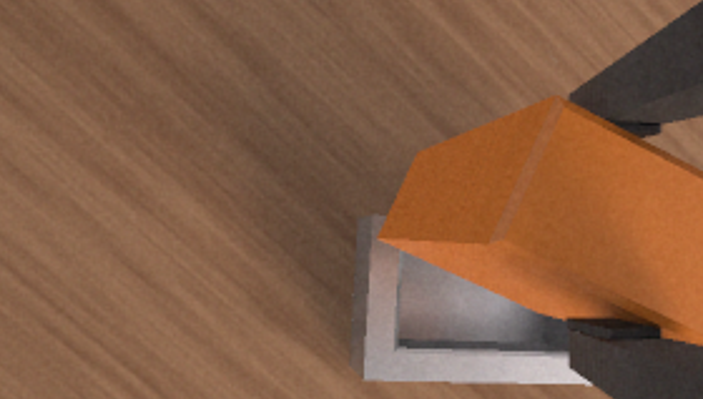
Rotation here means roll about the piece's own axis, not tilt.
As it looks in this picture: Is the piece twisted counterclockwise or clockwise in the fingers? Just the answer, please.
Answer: Clockwise
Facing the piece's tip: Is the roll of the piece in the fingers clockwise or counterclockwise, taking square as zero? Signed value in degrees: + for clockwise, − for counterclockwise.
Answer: -25
